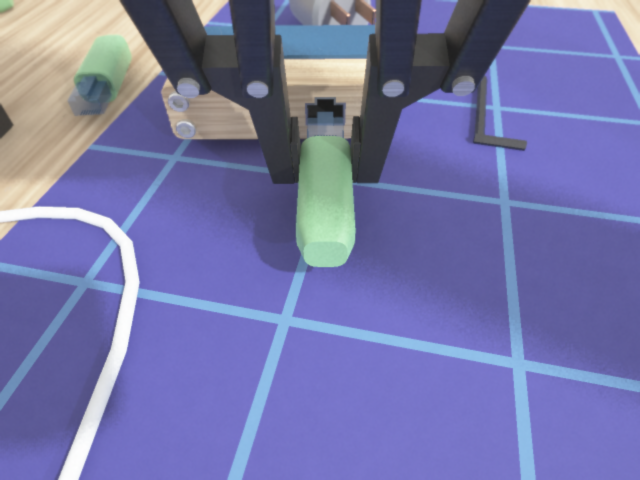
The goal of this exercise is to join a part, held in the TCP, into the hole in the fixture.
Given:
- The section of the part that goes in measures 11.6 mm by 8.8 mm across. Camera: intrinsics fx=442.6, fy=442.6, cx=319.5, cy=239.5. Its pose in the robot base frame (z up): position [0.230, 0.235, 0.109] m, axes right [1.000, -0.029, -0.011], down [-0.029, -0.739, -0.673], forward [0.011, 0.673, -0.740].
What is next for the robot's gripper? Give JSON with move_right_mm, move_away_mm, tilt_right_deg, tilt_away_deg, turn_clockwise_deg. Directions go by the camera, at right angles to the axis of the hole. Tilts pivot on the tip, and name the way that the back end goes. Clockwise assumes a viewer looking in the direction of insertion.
{"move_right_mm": 0.0, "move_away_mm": -0.3, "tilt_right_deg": 0, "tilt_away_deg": -1, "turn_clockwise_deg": 0}
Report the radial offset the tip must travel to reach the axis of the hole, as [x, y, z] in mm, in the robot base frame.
[0.0, 0.0, 0.3]
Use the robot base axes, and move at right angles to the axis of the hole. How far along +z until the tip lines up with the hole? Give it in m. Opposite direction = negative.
+0.0003
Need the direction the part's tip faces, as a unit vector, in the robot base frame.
[0.04, 1.00, 0.01]
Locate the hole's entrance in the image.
[325, 114]
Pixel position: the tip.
[325, 125]
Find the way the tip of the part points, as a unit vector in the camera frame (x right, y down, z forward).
[0.01, -0.75, 0.67]
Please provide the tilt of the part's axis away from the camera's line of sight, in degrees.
34
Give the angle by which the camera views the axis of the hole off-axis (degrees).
32
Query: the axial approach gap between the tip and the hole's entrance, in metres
0.0067
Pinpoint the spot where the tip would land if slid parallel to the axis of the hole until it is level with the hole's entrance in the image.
[325, 115]
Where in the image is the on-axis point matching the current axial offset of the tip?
[325, 125]
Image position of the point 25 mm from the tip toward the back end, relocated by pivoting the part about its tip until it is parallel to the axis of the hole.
[325, 173]
